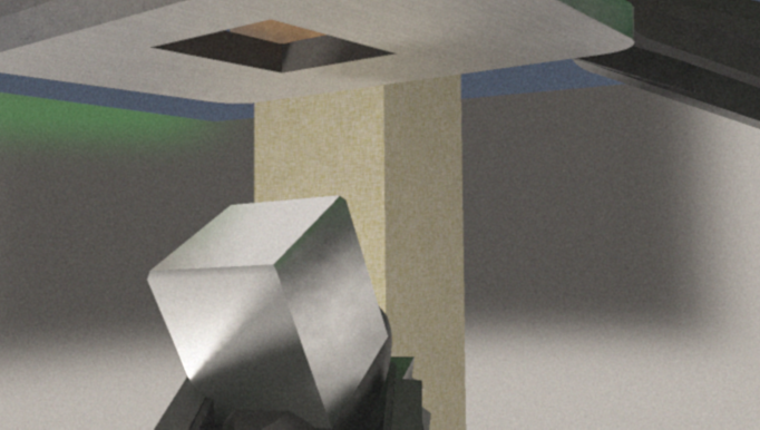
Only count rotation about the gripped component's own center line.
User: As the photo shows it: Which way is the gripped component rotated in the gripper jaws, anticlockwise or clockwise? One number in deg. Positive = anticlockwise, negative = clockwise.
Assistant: -19

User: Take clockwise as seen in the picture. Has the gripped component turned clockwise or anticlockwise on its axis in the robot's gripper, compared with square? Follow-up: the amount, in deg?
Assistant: clockwise, 19 deg

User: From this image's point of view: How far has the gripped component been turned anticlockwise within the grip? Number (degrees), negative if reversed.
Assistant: -19

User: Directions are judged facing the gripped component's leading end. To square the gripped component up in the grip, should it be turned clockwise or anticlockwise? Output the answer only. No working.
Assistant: anticlockwise
